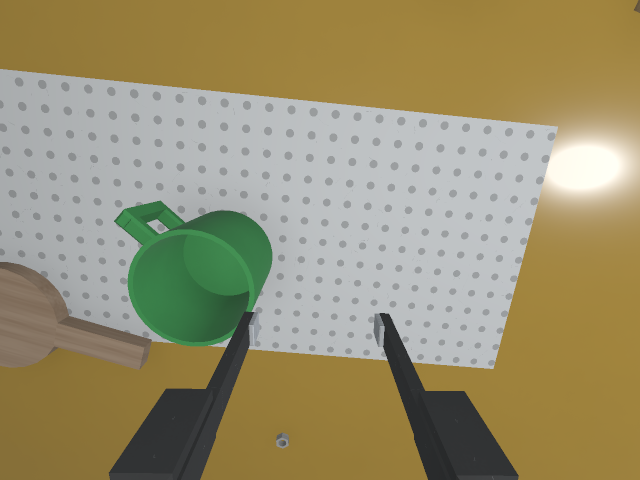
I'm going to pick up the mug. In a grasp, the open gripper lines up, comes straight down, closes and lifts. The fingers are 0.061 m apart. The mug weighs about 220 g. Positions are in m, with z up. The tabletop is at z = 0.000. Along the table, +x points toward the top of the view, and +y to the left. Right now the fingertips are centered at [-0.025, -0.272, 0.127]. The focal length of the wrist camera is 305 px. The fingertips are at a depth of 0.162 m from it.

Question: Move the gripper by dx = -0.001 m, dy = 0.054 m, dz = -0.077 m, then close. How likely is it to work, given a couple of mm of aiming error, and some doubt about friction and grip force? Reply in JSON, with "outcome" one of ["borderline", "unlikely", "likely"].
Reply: {"outcome": "likely"}
